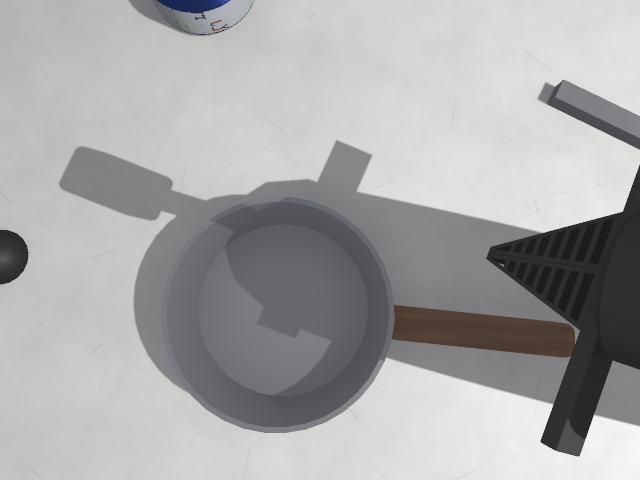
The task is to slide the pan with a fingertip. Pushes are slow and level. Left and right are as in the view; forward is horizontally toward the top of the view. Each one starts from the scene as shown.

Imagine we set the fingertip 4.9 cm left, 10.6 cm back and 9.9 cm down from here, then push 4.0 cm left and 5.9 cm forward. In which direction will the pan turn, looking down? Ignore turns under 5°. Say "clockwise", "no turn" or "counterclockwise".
no turn

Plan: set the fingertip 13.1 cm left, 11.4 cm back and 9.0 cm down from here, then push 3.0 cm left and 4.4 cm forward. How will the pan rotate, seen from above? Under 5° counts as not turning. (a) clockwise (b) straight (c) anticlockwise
a

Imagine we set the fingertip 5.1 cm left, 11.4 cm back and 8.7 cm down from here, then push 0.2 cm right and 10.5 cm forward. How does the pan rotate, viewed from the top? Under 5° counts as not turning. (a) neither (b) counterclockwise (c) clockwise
b

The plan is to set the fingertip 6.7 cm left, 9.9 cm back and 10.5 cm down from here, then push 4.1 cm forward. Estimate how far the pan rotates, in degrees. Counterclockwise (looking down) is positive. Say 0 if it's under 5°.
13

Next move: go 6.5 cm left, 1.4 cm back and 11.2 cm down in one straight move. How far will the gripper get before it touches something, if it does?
About 7.9 cm
